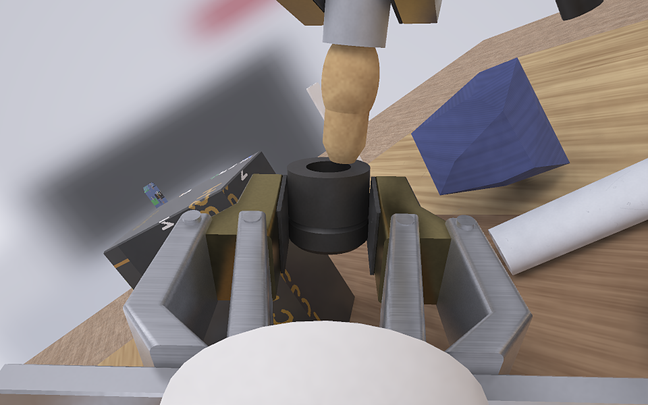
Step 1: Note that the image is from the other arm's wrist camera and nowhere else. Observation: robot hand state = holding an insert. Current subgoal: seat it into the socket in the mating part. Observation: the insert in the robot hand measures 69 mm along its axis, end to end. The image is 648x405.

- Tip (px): [342, 160]
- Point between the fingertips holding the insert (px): [360, 11]
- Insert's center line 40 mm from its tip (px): [356, 16]
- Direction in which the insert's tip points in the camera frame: [-0.08, 0.92, 0.37]
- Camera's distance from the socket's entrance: 13.3 cm
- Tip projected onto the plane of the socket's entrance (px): [342, 167]
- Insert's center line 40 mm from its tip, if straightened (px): [344, 16]
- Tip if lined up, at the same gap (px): [328, 159]
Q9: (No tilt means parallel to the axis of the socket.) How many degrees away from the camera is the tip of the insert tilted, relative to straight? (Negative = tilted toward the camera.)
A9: 2.6°
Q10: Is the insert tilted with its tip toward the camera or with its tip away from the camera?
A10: It's tilted 2.6° with its tip away from the camera.
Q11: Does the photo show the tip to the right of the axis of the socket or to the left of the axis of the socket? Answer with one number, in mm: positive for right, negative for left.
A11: 4.2
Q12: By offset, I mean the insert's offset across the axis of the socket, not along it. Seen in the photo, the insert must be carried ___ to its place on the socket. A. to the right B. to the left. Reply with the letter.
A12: B
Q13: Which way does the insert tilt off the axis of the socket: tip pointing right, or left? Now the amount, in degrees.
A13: Left, 4.7 deg
